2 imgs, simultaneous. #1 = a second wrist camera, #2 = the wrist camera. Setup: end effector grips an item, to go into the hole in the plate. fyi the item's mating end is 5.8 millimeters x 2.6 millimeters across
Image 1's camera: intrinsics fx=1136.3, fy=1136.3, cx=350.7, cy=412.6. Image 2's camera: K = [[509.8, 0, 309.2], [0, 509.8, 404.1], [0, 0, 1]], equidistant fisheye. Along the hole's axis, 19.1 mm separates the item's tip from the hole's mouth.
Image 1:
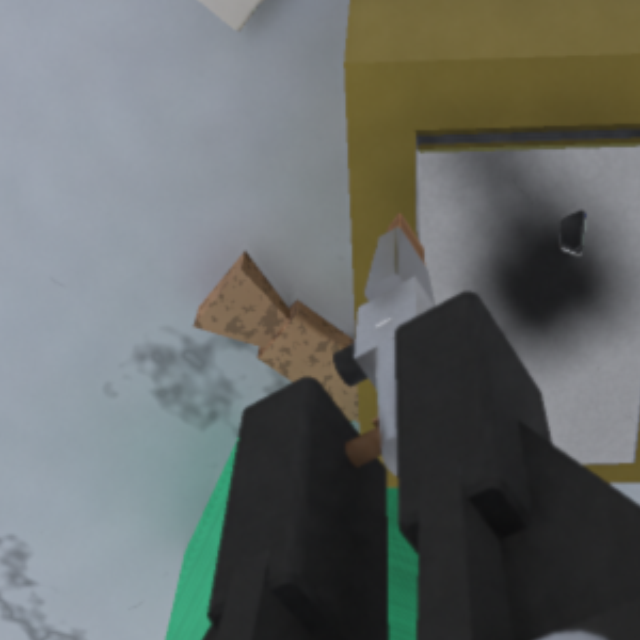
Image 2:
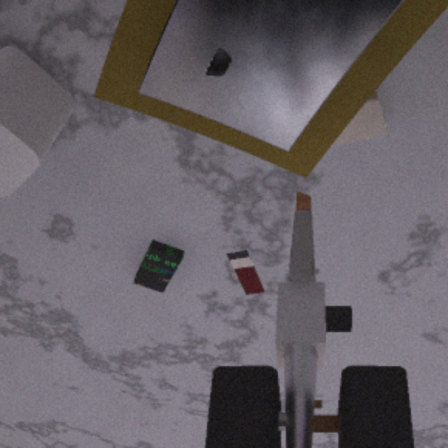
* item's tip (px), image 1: (403, 236)
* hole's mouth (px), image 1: (572, 233)
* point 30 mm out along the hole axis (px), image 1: (609, 339)
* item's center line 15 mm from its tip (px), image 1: (403, 291)
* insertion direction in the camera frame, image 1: [0.02, -0.54, 0.84]
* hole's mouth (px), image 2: (219, 64)
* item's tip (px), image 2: (304, 203)
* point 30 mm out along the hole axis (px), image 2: (189, 153)
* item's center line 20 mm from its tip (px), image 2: (302, 288)
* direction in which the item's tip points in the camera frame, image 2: [0.01, -0.90, 0.43]
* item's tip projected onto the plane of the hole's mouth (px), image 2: (306, 144)
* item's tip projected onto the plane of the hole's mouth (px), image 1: (401, 177)

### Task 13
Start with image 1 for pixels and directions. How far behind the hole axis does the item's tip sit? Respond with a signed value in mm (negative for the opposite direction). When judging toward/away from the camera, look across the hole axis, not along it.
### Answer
-13.6

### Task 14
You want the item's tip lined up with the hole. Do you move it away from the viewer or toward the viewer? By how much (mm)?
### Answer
away, 13.6 mm

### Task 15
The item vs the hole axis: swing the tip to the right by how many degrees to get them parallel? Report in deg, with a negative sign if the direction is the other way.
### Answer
-1

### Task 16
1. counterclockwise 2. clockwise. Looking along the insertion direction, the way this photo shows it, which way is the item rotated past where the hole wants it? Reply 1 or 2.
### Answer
1

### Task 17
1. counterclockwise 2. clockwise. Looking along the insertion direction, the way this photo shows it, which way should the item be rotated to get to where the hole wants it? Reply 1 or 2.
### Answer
2
